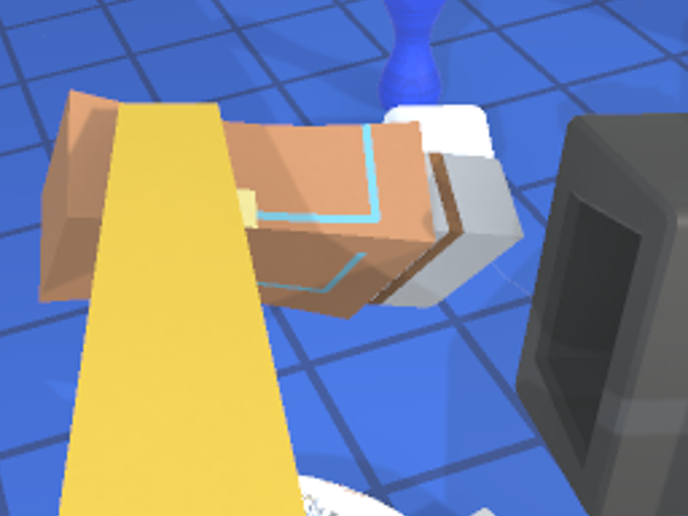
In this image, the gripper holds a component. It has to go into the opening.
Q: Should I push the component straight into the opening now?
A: No. Swing the component's rear end 5° down in the image and 8° farther from the camera, pivoting on its leading end. Roll it 38° counterclockwise, as seen from its rear end. Move the component 6 mm down in the image and 10 mm closer to the camera. Then slide it straight in.

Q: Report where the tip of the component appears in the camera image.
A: [470, 233]

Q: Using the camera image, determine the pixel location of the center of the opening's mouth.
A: [579, 316]

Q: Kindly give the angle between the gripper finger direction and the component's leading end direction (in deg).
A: 90

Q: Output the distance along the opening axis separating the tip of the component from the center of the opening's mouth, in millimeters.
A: 4
